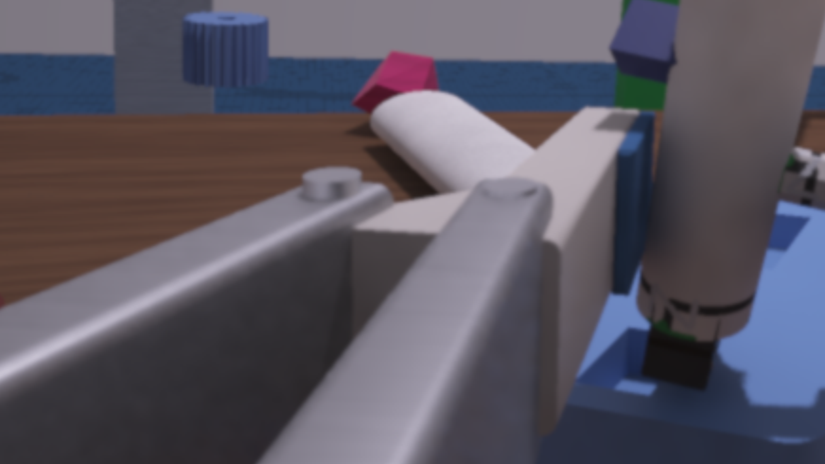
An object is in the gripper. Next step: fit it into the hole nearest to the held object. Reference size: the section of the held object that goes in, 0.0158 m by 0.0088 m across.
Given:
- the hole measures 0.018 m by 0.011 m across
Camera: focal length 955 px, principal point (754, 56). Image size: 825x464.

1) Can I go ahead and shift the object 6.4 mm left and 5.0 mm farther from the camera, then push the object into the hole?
No. Tilt the object's back end 9.8° left and 4.3° farther from the camera, pivoting on its tip. Roll it 10.2° clockwise, as seen from its back end. Then make that move, and guide it straight in.

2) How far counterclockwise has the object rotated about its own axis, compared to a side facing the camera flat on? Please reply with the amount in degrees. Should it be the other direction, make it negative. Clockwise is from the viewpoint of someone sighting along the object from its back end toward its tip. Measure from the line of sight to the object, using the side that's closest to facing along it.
-4.8

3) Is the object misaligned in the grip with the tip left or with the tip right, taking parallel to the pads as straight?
Left

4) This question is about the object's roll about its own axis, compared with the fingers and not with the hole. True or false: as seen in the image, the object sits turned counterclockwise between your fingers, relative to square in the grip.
False
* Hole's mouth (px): (637, 358)
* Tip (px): (683, 355)
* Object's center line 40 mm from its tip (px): (739, 76)
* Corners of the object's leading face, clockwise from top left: (665, 322), (721, 336), (704, 391), (641, 376)
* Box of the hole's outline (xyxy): [573, 326, 695, 395]
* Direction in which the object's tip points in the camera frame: [-0.19, 0.96, 0.21]
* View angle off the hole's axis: 63.5°
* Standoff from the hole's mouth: 2.8 mm
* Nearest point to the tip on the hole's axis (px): (637, 340)
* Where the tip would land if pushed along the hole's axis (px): (683, 374)
